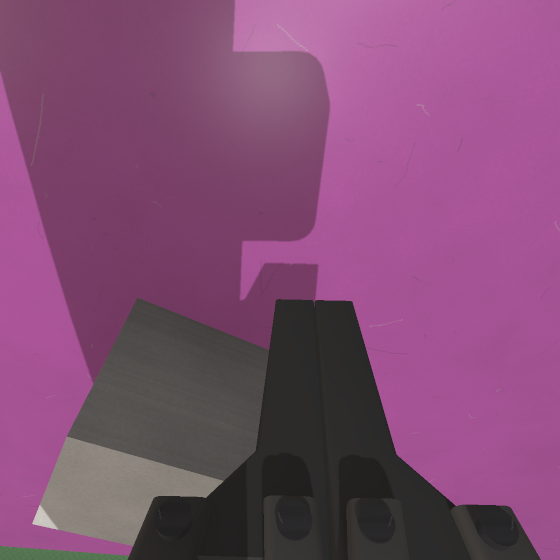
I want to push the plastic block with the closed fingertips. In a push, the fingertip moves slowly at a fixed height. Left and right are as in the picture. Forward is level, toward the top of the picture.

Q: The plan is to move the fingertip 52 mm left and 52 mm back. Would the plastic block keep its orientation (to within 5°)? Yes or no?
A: No
